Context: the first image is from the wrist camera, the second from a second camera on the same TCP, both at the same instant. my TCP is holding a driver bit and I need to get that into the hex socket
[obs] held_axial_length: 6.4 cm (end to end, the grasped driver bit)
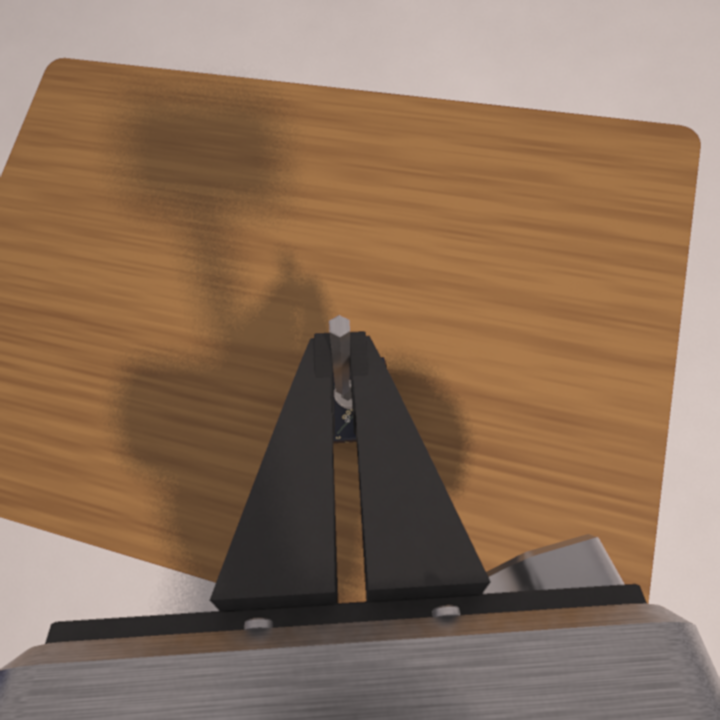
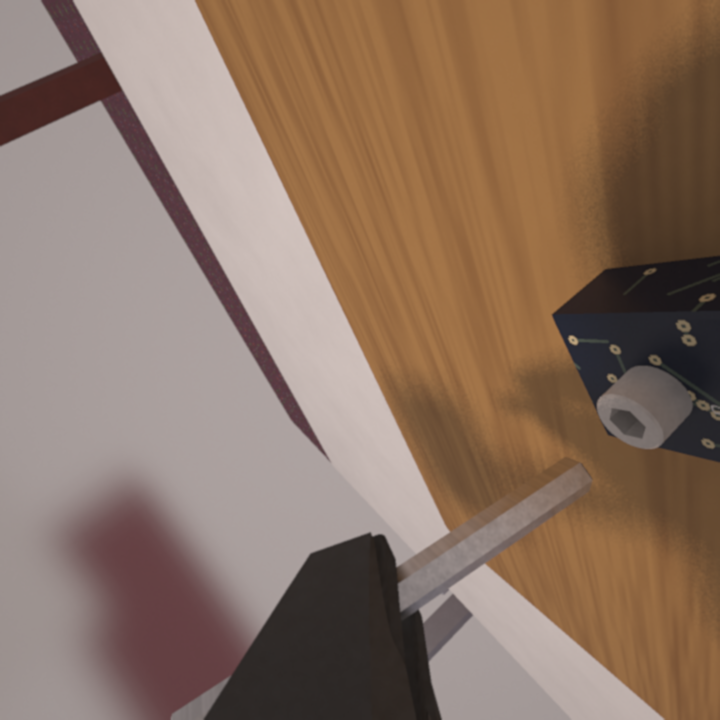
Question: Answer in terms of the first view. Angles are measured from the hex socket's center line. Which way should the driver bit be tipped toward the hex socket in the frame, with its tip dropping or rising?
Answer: rising
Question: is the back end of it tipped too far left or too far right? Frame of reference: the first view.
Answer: right
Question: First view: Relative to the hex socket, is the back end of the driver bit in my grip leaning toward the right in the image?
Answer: Yes
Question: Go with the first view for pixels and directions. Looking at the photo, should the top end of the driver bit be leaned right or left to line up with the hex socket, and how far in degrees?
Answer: Left, 8°
